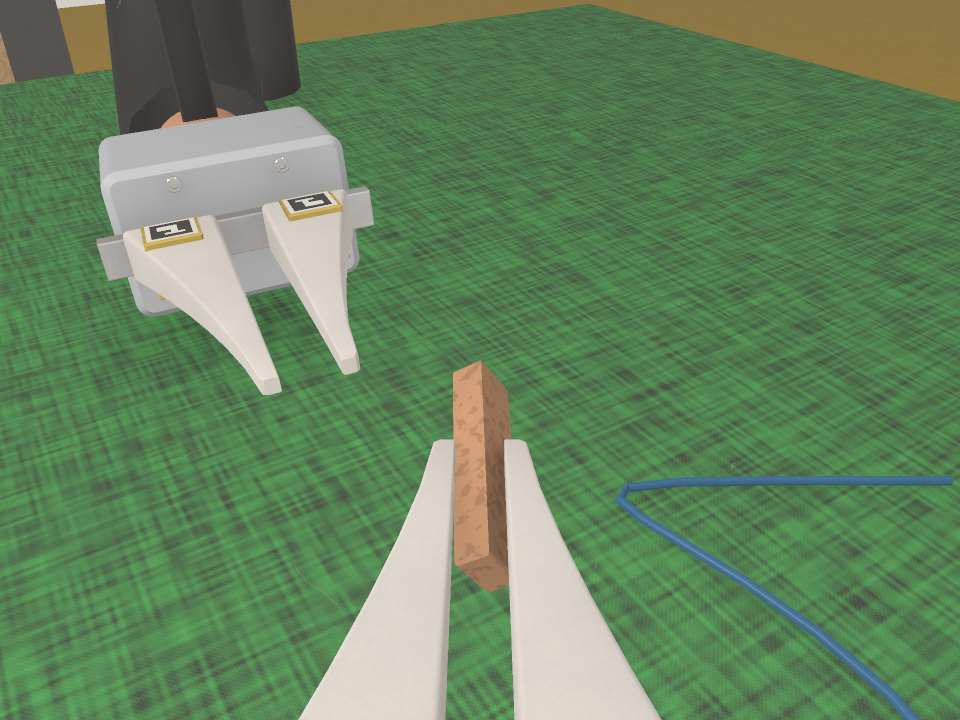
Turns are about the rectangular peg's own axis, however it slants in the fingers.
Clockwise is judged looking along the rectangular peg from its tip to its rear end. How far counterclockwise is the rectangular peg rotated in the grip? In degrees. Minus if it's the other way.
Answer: -31
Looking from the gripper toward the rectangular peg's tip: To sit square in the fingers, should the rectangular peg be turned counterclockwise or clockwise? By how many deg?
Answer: clockwise, 31°
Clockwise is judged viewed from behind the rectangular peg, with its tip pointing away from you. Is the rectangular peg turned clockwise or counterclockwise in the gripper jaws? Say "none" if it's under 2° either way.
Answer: counterclockwise
